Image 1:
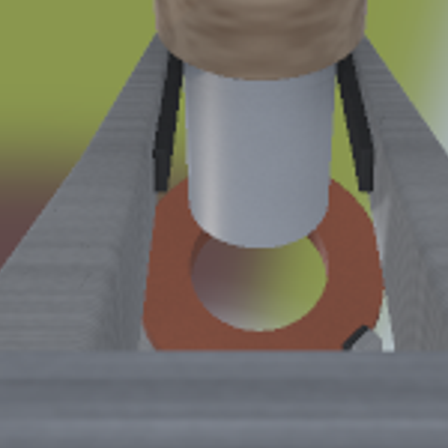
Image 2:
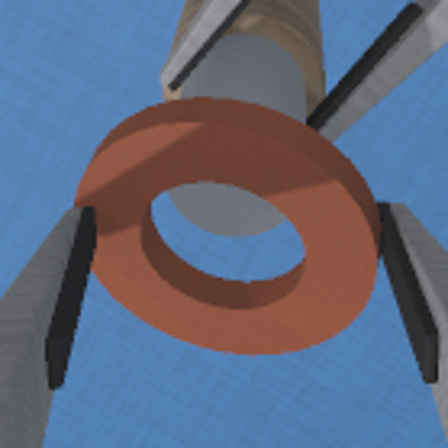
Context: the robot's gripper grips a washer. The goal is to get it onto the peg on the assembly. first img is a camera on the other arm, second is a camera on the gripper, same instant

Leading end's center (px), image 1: [258, 264]
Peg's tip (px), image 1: [258, 197]
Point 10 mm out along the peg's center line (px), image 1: [258, 242]
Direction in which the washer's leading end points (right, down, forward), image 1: [-0.01, -0.64, -0.77]
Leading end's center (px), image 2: [231, 221]
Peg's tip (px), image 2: [235, 173]
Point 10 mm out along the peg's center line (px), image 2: [231, 203]
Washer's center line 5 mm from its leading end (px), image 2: [222, 245]
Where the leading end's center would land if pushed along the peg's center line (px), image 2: [235, 174]
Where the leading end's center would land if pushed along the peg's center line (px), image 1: [259, 197]
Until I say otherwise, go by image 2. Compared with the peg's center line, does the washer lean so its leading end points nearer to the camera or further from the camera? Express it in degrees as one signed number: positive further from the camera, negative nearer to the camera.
-15
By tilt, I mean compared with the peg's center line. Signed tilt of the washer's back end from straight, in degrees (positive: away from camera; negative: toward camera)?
+15°
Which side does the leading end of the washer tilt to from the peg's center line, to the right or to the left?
Right
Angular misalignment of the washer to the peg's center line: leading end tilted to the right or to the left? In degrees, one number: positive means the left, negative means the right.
-9
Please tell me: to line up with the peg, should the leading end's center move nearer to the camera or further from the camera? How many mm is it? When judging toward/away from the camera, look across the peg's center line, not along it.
0 mm
